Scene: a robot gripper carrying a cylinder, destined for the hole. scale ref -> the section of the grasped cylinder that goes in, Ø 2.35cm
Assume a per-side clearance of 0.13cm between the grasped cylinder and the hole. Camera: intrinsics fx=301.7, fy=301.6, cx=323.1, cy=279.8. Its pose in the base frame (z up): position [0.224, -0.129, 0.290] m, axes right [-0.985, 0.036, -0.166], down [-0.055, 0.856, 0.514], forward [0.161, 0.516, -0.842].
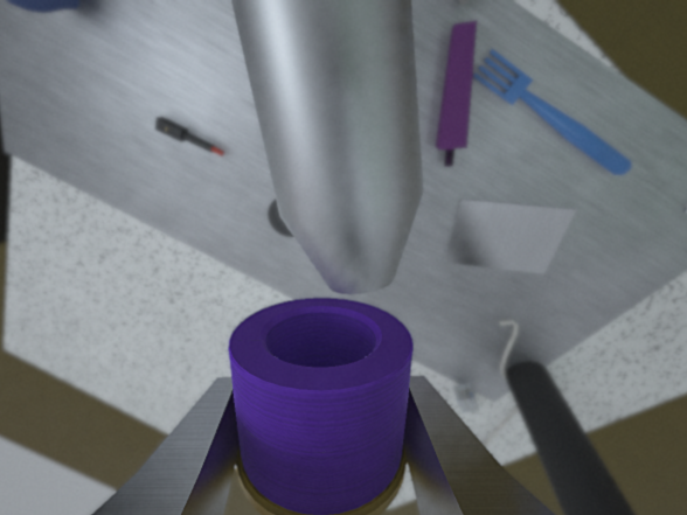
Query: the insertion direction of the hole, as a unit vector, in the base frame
[0.00, 0.98, 0.20]
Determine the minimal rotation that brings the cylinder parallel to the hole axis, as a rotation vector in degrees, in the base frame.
[2, 2, -10]
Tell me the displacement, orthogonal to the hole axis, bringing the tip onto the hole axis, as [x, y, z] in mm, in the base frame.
[9.3, 2.1, -10.3]
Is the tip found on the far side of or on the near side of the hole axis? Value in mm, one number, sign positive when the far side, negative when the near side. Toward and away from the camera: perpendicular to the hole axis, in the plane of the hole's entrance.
-11.5
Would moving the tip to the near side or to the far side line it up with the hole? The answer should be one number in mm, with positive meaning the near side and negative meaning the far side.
-11.5
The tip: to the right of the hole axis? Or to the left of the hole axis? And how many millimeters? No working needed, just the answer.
8.0 mm right
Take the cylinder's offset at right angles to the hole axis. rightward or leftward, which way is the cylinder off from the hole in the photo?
rightward
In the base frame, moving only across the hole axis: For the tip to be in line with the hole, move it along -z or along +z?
-z
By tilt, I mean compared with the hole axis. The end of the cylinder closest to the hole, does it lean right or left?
It leans right.
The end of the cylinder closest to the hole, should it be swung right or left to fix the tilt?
It should be swung left.
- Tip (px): x=361, y=280
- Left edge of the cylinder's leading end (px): x=328, y=285
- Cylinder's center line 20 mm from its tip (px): x=344, y=164
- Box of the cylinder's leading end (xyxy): [328, 269, 394, 294]
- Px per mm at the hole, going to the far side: 2.1
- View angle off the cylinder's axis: 69 deg
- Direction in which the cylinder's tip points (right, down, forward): [0.18, 0.93, 0.33]
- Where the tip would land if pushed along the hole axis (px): x=357, y=360
